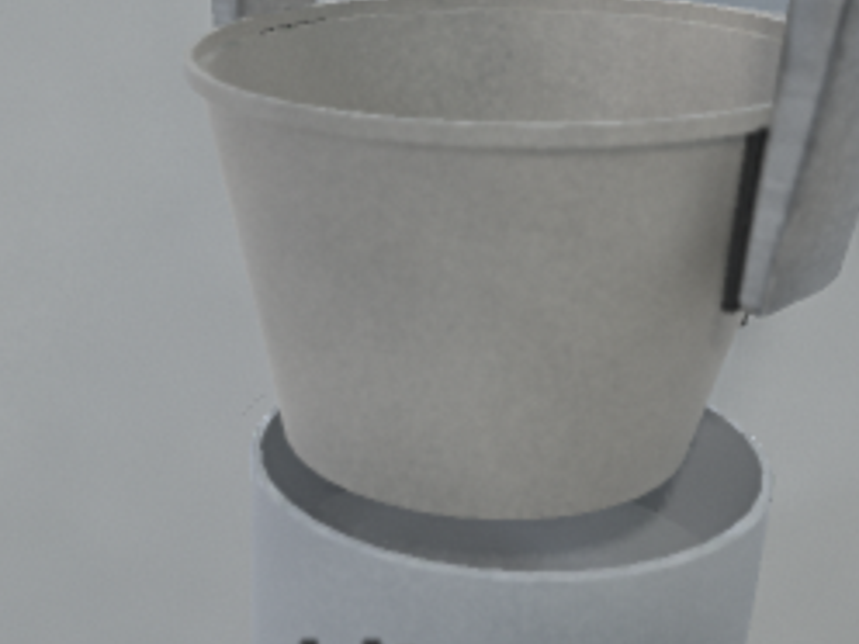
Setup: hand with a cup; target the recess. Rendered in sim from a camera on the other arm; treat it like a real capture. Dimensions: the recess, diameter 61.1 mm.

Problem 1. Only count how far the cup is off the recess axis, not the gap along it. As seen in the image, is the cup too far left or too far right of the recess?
Too far left

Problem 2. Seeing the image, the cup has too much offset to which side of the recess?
The left

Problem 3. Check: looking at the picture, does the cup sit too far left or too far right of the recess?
Too far left

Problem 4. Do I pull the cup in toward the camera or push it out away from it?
Pull it in toward the camera, 2.5 mm.

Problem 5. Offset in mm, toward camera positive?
-2.5 mm

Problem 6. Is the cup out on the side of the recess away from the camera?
Yes
